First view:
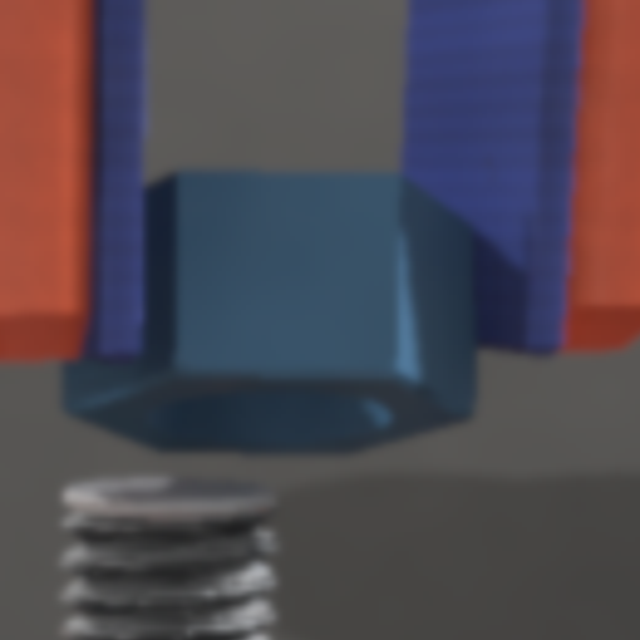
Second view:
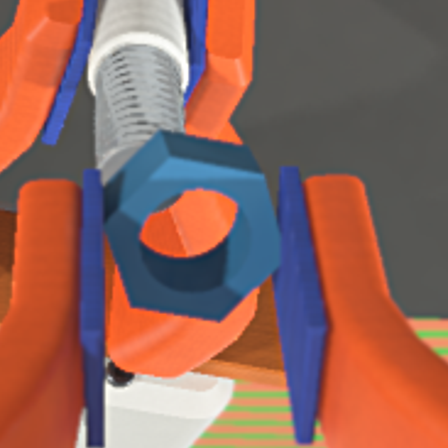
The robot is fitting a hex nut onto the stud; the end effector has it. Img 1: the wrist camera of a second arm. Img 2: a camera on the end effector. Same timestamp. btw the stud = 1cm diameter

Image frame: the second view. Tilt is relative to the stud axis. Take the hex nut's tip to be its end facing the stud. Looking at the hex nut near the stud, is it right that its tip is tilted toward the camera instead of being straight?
No
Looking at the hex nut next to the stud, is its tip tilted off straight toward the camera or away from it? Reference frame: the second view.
Its tip is tilted off away from the camera.
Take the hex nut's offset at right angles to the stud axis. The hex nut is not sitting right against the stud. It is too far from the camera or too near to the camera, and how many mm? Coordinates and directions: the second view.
Too far from the camera, by 1.5 mm.
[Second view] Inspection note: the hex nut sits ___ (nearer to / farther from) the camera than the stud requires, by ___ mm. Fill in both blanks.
Farther from, 1.5 mm
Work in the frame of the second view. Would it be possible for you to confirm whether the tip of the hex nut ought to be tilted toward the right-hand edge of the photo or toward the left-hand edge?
It ought to be tilted toward the right-hand edge.
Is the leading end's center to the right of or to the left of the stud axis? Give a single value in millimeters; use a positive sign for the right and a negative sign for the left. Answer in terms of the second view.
4.1
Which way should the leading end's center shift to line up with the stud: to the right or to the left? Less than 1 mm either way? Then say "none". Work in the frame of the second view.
left
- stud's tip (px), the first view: (169, 488)
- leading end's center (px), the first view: (268, 418)
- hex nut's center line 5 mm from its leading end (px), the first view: (270, 305)
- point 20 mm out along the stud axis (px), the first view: (177, 12)
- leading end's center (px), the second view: (183, 208)
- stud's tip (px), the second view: (142, 180)
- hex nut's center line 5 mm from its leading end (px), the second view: (190, 228)
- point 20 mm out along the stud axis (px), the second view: (147, 314)
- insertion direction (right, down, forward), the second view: [-0.02, -0.64, 0.77]
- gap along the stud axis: 3.1 mm
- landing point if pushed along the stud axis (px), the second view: (182, 189)
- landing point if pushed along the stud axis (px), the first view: (266, 488)
